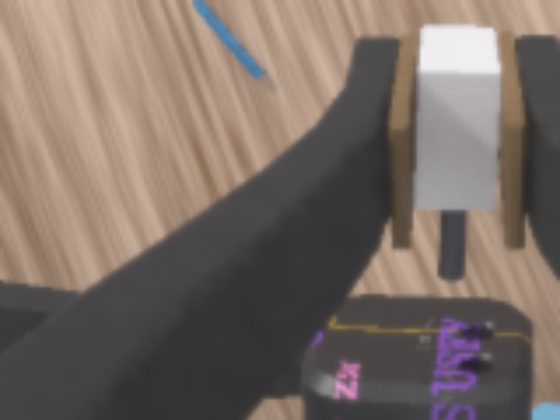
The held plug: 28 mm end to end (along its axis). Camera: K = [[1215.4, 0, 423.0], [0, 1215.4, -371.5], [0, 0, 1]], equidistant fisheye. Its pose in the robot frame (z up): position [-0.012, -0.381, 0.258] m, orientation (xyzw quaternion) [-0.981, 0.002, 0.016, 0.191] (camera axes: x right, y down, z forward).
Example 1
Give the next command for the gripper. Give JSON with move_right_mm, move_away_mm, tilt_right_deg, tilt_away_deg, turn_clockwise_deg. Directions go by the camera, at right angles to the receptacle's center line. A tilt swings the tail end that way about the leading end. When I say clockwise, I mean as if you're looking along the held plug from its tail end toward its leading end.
{"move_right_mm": 3.1, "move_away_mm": -1.9, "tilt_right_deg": -2, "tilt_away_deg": 0, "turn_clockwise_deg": 3}

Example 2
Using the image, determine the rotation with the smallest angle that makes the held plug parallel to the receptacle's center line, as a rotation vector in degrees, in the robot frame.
[0, -1, 2]

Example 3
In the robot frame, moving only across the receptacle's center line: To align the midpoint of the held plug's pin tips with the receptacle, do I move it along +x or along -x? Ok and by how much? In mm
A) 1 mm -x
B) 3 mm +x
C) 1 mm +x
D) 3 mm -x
B

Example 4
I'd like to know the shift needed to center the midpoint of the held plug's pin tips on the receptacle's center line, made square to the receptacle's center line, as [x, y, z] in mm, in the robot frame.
[3.1, -0.6, 1.8]

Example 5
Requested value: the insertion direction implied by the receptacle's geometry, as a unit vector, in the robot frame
[0.00, -0.94, -0.34]

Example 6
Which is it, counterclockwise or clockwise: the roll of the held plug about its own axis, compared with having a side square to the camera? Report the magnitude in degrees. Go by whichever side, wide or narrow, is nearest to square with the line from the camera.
1 degree counterclockwise

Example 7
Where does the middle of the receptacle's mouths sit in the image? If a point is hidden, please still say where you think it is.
(477, 346)

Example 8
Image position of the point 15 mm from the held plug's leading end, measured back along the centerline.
(455, 151)

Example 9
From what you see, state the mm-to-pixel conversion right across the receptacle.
8.2

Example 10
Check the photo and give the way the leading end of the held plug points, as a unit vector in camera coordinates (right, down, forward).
[-0.03, 1.00, -0.03]

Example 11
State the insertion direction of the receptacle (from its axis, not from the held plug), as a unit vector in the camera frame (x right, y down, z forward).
[0.01, 1.00, -0.04]

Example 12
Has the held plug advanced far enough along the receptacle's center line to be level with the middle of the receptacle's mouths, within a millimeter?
no

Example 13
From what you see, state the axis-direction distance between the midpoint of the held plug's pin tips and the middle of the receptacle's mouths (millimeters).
12

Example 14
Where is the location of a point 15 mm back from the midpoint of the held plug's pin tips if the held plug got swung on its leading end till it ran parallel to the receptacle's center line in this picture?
(451, 150)

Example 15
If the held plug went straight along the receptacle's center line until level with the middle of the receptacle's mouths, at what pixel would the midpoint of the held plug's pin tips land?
(451, 339)

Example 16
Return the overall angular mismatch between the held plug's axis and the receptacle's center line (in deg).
2
